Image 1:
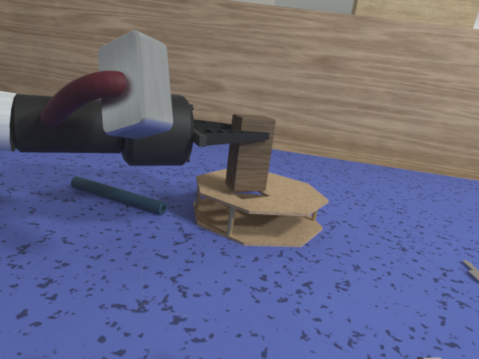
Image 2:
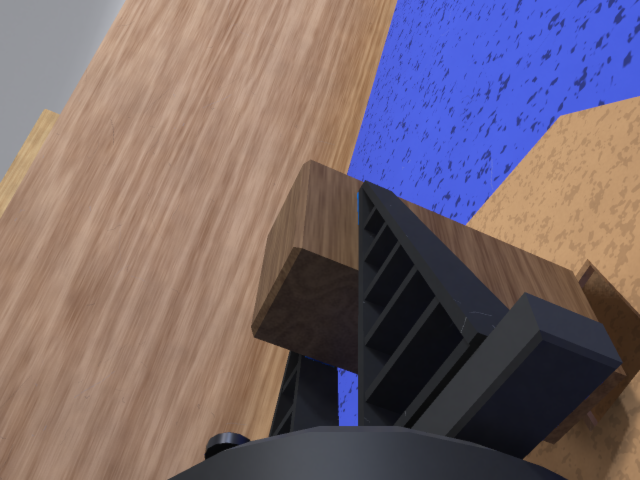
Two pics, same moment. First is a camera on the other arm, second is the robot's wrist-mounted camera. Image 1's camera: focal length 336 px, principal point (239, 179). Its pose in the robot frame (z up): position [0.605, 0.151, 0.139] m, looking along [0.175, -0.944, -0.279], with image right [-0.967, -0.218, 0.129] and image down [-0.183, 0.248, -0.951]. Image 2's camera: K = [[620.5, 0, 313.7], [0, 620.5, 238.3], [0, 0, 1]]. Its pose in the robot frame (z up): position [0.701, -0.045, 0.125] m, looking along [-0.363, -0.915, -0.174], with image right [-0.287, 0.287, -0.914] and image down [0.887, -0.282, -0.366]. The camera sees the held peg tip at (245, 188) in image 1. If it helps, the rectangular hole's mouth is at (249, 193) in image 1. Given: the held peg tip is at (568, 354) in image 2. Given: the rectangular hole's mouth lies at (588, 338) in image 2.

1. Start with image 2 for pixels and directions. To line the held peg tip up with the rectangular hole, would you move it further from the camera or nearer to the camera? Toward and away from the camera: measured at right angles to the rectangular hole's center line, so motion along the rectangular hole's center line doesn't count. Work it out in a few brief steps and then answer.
Image 2: leading end at (568, 354), rectangular hole at (588, 338)
Image 1: leading end at (245, 188), rectangular hole at (249, 193)
Let g be the gap along the axis, d the offset away from image 2's camera, and s the offset downward in image 2
s ≈ 5.2 mm
In image 2 it looks 2.6 mm out along the axis: 0.82 g + 0.58 d - 0.01 s = 2.6
In image 1 it looks -5.2 mm across the axis (right is positive): 0.5 d - 0.87 s = -5.2
Solving: g = 4.2 mm, d = -1.4 mm
So: Further
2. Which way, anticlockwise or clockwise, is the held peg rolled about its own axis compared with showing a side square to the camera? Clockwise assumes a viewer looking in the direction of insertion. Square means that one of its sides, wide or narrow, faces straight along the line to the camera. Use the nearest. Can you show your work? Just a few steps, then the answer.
Across its leading end, its midline runs from (541, 382) to (597, 323)
Square to the camera, that would run from (552, 396) to (584, 312)
So it's rolled about 33° clockwise
So: Clockwise
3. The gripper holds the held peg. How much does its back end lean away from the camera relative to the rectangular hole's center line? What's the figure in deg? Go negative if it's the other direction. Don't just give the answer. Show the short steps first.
If it were straight, the held peg would be seen about 56° from end-on
It's seen about 54° from end-on
Its back end leans 56 - 54 = 2° nearer to the camera, so its leading end points further from the camera
So: -2
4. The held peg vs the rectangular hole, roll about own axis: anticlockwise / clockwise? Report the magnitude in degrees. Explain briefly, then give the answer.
Across its leading end, its midline runs from (541, 382) to (597, 323)
Matched to the rectangular hole, that would run from (543, 388) to (594, 318)
So it's rolled about 10° clockwise
So: 10 deg clockwise
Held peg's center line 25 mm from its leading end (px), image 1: (248, 163)
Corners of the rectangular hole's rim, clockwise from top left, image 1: (228, 190), (256, 188), (270, 196), (241, 198)
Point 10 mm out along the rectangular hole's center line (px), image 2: (552, 323)
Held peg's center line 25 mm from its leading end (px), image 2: (473, 317)
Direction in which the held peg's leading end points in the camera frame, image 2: [0.91, 0.36, 0.20]
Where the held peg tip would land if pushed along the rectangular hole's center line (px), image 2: (584, 360)
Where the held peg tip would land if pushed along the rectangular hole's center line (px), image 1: (244, 192)
